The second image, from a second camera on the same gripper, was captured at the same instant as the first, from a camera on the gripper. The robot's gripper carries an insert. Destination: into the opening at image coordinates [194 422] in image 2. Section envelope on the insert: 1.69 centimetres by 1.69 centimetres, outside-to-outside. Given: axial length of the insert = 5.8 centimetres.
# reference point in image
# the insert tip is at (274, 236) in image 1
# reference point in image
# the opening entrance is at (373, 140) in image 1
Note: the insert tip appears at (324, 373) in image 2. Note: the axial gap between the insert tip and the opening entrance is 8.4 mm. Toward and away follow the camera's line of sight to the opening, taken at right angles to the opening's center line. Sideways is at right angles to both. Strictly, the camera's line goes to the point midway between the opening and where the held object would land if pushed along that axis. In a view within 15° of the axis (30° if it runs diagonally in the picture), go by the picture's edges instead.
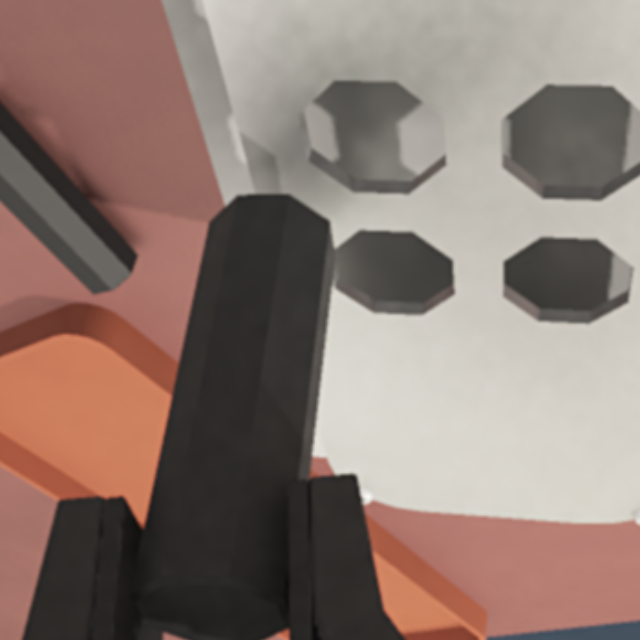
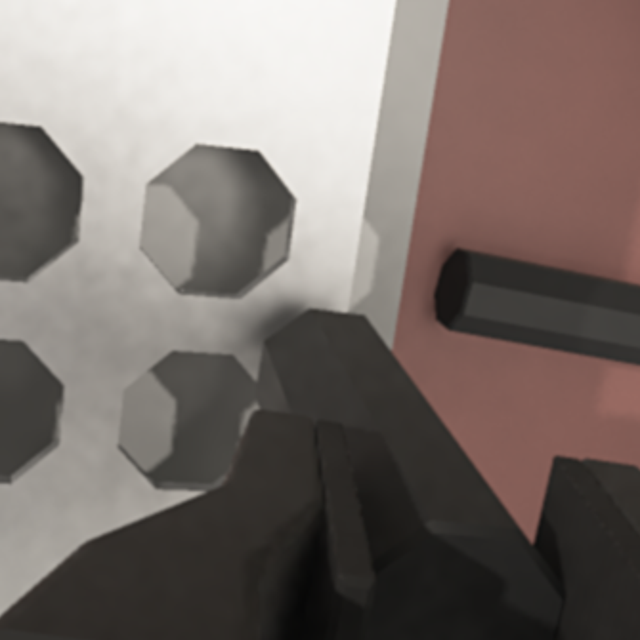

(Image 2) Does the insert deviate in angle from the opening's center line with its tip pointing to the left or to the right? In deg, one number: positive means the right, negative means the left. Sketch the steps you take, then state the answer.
Tip at (324, 373)
50 mm back along its center line: (427, 574)
If it were straight, that would be at (479, 561)
The difference has a component of 51.9 px to the left
At about 12.07 px/mm, that's 51.9 / 12.07 = 4.3 mm
Its back end leans asin(4.3 / 50) = 5° that way, so its tip points to the right
Final answer: 5
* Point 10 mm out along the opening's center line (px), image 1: (362, 193)
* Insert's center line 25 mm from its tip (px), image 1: (250, 376)
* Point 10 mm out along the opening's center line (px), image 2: (206, 451)
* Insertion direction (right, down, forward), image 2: [-0.20, -0.24, 0.95]
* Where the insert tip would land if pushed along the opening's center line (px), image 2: (308, 354)
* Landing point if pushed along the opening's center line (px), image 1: (285, 193)
